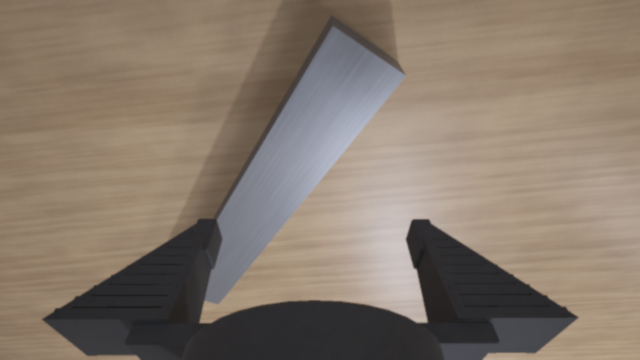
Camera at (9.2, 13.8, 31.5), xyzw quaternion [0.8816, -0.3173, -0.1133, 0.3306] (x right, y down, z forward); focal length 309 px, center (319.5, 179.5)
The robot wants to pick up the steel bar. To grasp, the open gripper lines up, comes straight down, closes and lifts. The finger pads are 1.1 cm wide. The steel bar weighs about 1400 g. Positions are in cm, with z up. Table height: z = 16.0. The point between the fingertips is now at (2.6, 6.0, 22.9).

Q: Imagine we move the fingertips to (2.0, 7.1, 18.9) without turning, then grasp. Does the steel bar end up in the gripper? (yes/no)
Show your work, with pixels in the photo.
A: Open fingertips: (213, 163) and (369, 163)
Their height above the table: 2.9 cm
Way in: clear.
Between the pads: nothing. They close 1.2 cm short of it.
Answer: no

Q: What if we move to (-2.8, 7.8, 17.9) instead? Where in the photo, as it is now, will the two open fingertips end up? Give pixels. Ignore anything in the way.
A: (156, 185) and (292, 186)
